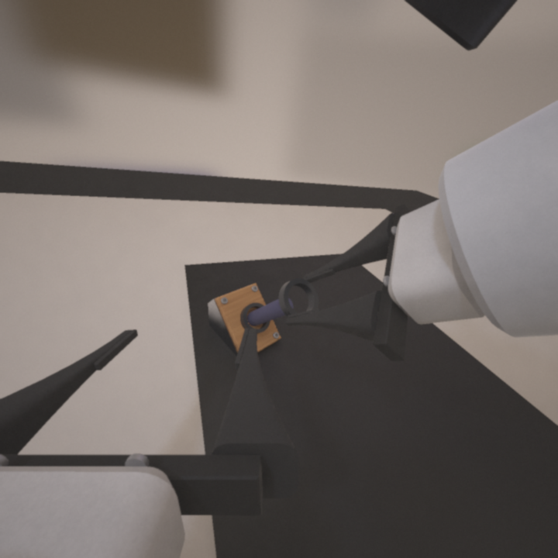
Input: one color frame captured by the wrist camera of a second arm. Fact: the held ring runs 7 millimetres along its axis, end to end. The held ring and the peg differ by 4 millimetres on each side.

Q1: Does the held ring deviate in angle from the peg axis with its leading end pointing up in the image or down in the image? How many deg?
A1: 2.7 degrees up
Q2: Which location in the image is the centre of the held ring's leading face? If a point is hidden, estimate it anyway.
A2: [296, 300]
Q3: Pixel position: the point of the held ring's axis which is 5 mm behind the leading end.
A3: [299, 299]
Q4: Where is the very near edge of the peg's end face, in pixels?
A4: [279, 308]
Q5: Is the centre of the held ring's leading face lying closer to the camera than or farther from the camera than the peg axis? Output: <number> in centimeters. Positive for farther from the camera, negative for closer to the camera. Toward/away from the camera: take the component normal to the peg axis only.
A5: -0.48
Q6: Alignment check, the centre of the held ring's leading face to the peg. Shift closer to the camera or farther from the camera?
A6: farther
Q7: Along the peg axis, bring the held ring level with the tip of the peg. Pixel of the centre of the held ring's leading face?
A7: [281, 306]
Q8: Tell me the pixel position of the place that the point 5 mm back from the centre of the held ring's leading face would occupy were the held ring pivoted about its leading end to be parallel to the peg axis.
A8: [300, 298]
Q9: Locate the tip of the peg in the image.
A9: [285, 305]
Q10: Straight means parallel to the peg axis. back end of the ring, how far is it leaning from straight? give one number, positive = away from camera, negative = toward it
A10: -4.2°
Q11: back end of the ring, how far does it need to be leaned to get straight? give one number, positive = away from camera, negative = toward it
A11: +4.2°
